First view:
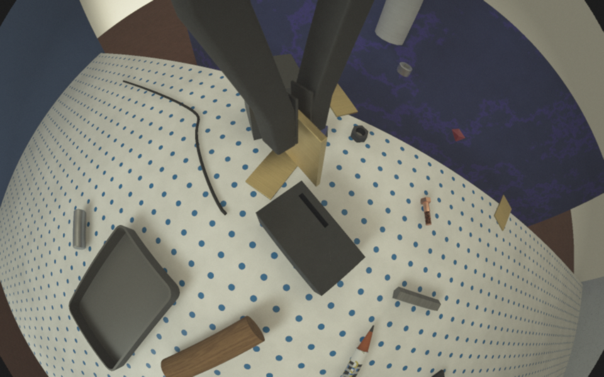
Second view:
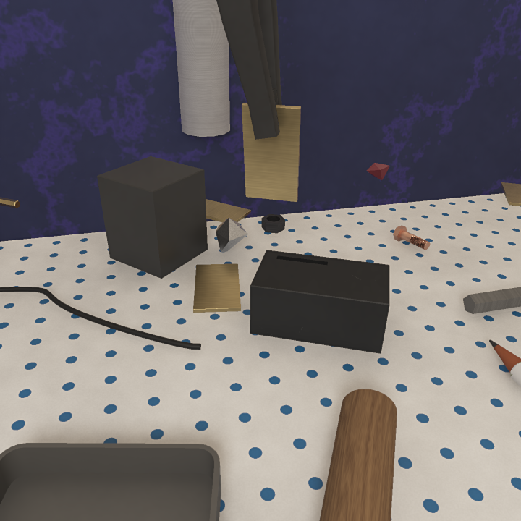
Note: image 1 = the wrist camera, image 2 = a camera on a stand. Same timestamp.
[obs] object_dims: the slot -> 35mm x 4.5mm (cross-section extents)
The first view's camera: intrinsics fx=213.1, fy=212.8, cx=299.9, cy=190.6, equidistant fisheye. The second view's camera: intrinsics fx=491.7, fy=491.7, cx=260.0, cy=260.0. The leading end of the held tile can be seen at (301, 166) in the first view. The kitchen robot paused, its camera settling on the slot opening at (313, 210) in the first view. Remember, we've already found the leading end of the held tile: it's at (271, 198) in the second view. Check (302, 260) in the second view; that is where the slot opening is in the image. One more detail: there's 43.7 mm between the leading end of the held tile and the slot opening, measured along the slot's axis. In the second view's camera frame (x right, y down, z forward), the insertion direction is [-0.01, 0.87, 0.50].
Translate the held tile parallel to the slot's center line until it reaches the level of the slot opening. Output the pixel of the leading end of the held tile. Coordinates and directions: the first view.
(296, 190)

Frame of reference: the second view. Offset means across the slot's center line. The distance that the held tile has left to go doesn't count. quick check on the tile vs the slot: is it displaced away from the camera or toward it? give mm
away from the camera, 2.5 mm

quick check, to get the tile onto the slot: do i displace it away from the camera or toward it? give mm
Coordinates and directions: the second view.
toward the camera, 2.5 mm

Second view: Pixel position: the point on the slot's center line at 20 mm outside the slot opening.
(303, 234)

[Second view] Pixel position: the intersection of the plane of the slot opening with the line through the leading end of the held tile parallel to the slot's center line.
(270, 257)

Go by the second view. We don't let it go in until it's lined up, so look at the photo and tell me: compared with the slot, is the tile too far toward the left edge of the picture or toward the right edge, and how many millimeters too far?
Toward the left edge, 22.1 mm

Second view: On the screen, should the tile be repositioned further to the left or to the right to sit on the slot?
It should be repositioned further to the right.

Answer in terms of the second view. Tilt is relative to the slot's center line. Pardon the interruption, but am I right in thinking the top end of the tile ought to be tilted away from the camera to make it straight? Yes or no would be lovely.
Yes

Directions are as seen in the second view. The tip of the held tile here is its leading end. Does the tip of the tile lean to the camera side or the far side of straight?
It leans to the far side, by 10°.

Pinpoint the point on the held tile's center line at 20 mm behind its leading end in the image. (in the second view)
(271, 171)

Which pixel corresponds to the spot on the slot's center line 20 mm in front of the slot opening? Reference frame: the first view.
(317, 202)

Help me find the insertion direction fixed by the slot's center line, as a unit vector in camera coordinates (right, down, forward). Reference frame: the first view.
[-0.10, 0.36, 0.93]

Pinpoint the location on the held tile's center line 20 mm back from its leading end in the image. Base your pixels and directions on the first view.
(300, 154)

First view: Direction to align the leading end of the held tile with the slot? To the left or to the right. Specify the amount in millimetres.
19.4 mm right

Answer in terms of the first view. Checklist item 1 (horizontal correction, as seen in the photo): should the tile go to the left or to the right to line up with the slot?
Right

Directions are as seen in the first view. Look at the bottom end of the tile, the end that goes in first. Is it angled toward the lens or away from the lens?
away

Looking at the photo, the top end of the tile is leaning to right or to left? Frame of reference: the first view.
left

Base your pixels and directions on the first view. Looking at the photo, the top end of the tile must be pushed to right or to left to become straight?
right
